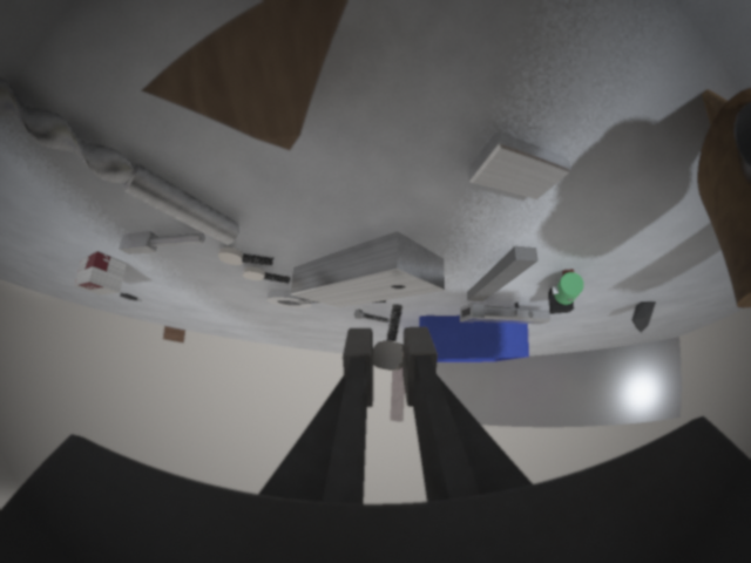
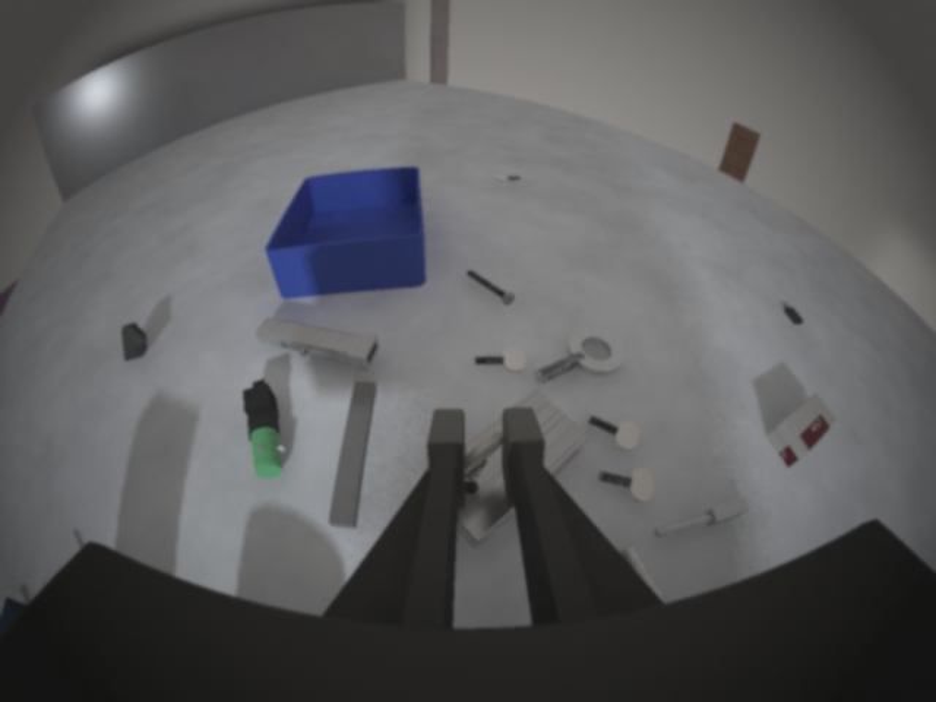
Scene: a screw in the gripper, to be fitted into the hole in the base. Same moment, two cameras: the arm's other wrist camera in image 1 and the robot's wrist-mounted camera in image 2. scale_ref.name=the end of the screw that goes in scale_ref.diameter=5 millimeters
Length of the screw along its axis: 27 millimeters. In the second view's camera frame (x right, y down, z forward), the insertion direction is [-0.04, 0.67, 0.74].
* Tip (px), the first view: (397, 305)
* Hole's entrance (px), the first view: (398, 287)
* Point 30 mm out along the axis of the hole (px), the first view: (396, 358)
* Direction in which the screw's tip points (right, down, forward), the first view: [0.19, -0.94, 0.27]
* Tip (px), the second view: (471, 476)
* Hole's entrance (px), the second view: (470, 486)
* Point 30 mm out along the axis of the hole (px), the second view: (475, 453)
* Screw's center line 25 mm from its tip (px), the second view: (486, 446)
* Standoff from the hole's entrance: 7.4 mm
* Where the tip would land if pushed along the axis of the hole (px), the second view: (470, 483)
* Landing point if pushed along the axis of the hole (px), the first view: (398, 288)

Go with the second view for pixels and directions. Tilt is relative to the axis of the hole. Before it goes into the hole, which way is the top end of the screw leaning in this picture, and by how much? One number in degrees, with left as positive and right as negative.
-8°

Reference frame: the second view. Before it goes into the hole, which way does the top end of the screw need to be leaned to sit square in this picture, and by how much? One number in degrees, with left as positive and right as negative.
8°

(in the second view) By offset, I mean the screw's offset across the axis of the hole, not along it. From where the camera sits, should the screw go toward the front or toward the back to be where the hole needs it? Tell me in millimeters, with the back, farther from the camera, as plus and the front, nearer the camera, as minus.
-1.4 mm

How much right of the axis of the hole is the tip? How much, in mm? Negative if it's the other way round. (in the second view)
-0.3

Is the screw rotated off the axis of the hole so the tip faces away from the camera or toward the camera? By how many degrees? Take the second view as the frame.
Toward, 2 degrees
